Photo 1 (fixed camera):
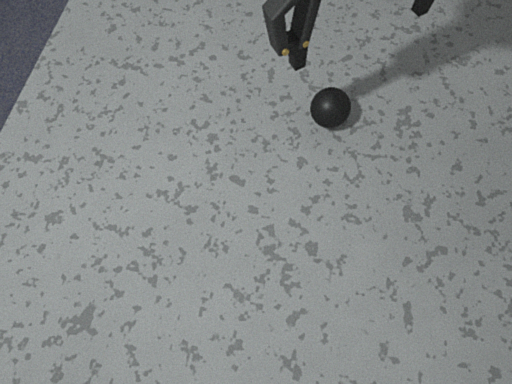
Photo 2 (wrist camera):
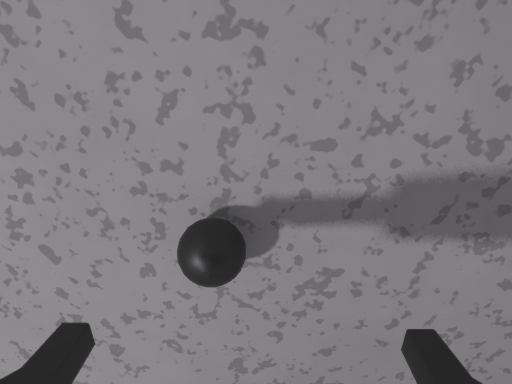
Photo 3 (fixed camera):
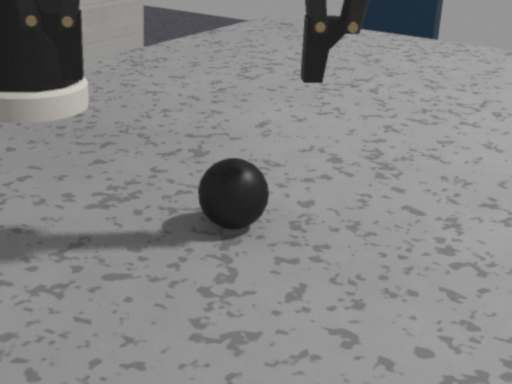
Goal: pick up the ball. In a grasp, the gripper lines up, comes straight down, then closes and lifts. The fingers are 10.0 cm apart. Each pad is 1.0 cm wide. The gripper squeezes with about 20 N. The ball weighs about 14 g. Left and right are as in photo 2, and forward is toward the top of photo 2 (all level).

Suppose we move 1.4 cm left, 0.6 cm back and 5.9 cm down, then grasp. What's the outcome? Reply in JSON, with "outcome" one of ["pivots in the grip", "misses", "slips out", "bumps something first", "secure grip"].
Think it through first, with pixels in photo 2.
Open fingertips: (127, 246) and (323, 249)
Their height above the table: 2.0 cm
Way in: clear.
The fingers overlap it by 1.6 cm from their tips.
Width at the pads: 3.4 cm
Once gripped, the pads press on it about 10° from head-on.
Weight: about 14 g
Center of mass: (212, 251), 0.4 cm horizontally from the middle of where it's gripped
The pads can hold that.
Answer: {"outcome": "secure grip"}
